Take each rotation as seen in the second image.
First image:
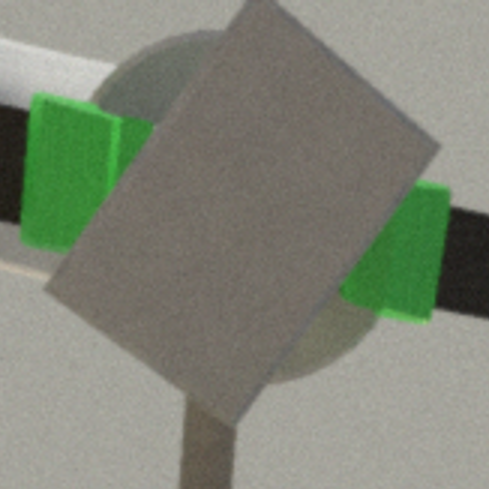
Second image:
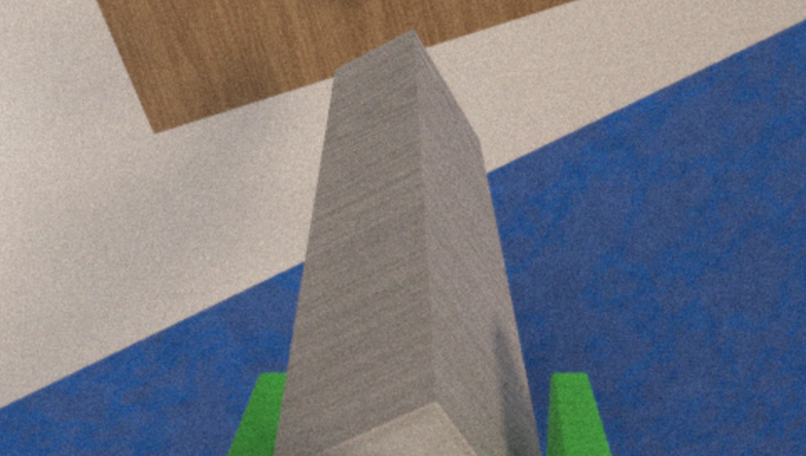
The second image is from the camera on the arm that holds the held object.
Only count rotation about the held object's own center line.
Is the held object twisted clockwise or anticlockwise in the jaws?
anticlockwise
